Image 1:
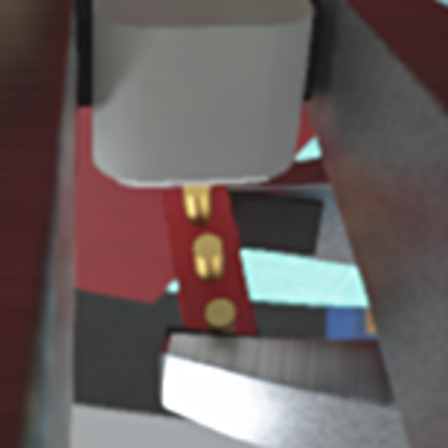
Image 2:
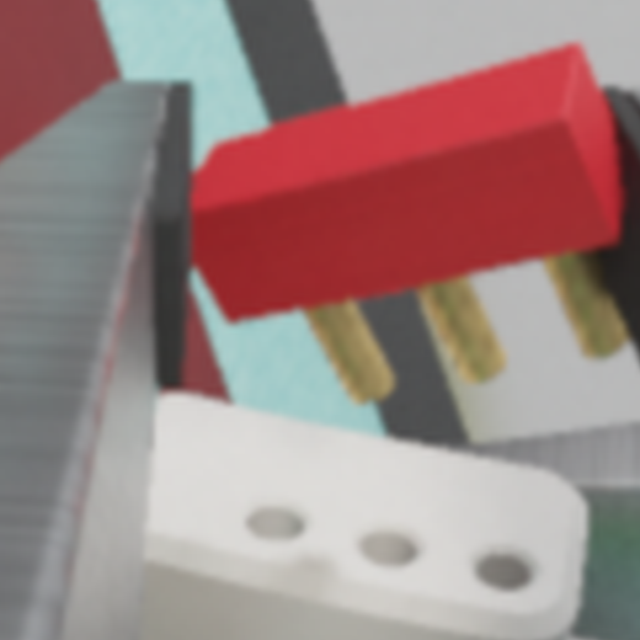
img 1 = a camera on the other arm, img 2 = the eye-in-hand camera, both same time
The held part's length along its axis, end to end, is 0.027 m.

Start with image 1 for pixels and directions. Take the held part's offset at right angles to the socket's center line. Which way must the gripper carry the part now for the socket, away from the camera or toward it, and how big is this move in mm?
Away from the camera, 6 mm.

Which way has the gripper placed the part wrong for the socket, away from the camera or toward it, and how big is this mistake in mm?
Toward the camera, 6 mm.

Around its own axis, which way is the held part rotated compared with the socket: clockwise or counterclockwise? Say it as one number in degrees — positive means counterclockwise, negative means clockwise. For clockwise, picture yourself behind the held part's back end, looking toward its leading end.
-3

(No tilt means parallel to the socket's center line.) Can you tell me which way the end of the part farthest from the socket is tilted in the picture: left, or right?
Right

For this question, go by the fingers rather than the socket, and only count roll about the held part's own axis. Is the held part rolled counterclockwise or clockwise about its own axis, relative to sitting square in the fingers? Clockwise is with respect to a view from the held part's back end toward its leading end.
clockwise

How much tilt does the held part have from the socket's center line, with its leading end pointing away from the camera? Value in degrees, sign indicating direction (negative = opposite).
-30

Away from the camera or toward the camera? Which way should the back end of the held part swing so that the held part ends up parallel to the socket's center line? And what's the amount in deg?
30 degrees toward
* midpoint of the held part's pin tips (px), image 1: (207, 247)
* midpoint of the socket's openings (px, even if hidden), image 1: (219, 117)
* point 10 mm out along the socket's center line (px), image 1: (215, 167)
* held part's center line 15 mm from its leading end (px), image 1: (210, 272)
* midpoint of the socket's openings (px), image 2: (389, 544)
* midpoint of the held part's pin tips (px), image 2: (484, 367)
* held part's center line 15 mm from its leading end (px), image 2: (424, 244)
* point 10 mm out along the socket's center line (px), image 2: (402, 468)
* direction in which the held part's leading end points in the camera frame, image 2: [0.41, 0.86, 0.31]
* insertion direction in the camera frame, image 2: [-0.10, 0.95, 0.29]
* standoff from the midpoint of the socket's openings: 23 mm
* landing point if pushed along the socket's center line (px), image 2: (448, 548)
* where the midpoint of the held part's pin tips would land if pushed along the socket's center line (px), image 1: (217, 138)

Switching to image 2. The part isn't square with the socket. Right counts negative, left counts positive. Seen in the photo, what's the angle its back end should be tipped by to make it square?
-29°
